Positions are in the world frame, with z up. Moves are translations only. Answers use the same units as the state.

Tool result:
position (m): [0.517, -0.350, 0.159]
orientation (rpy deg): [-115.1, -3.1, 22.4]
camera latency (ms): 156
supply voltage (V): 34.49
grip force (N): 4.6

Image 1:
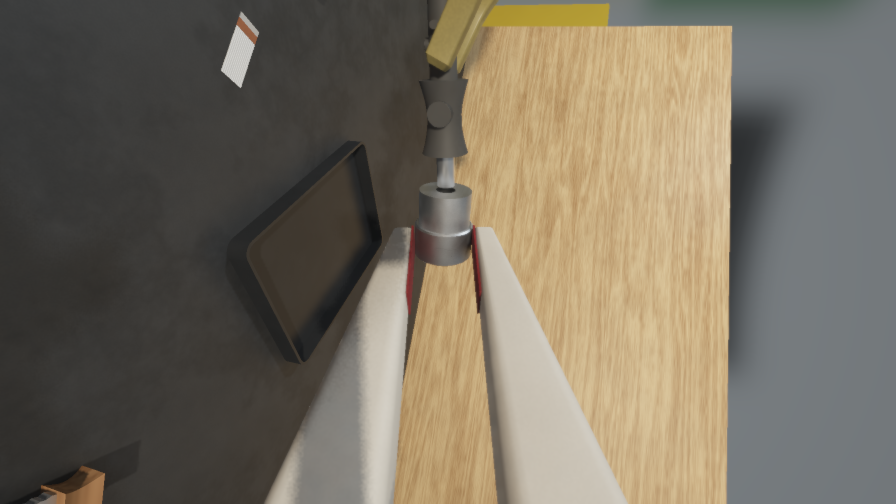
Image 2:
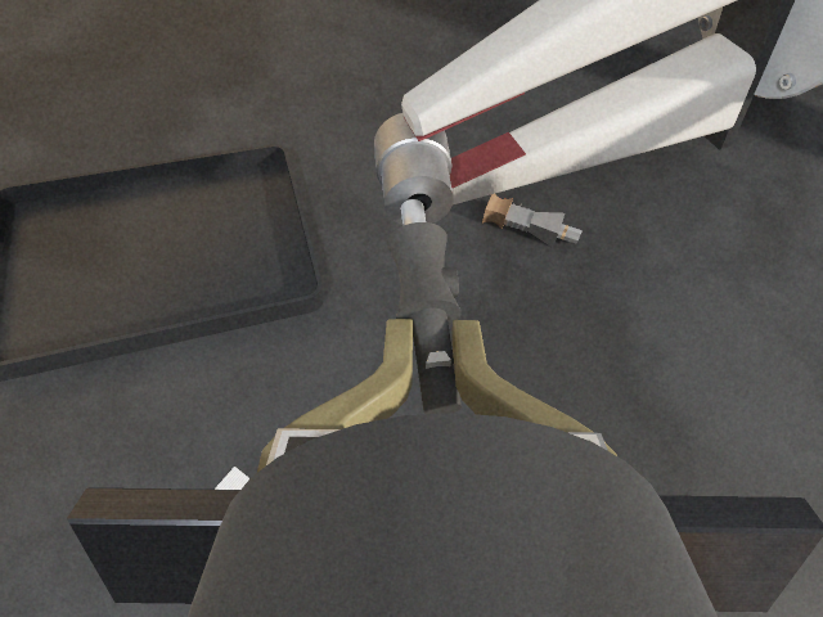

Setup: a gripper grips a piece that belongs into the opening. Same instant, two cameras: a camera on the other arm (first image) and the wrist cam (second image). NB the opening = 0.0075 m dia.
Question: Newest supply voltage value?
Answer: 34.49 V
